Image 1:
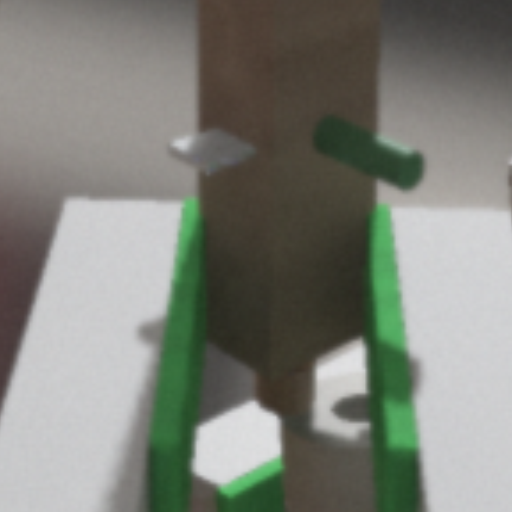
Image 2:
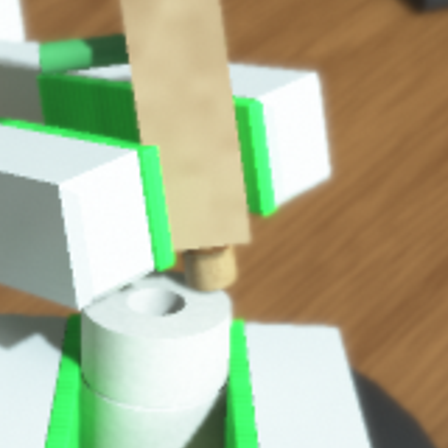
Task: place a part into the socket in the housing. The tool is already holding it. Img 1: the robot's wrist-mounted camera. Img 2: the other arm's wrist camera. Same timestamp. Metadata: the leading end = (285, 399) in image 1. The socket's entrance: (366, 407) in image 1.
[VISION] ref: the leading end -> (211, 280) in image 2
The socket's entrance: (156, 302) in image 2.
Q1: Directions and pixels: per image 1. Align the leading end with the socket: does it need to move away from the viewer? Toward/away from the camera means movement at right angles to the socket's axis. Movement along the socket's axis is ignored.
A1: no
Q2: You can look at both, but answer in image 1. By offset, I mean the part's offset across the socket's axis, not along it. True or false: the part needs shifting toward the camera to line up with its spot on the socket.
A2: True
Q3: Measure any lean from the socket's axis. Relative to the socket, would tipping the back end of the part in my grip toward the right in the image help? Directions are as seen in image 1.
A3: No
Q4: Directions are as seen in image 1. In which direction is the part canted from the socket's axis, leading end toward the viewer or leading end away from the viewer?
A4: away
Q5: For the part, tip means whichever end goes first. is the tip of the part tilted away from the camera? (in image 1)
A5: yes
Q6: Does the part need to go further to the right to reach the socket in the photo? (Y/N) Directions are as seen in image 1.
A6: Y
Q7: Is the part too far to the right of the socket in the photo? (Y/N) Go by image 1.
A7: N
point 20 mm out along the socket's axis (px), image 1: (347, 156)
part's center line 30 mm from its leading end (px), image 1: (289, 39)
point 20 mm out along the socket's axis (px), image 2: (162, 98)
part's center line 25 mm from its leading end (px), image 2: (176, 29)
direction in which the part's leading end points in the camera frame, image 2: [0.14, 0.97, 0.17]
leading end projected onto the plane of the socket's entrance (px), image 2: (211, 285)
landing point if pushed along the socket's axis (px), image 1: (285, 406)
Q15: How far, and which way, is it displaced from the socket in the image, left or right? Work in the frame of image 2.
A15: 5.2 mm right
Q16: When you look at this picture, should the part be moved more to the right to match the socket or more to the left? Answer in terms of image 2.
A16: left
